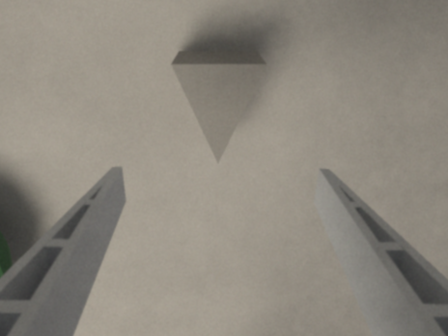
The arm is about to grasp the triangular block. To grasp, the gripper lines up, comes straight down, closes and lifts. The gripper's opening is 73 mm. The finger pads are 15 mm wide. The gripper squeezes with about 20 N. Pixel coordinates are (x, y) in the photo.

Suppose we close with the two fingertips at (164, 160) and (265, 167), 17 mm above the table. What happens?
The fingers miss it, and close on air.
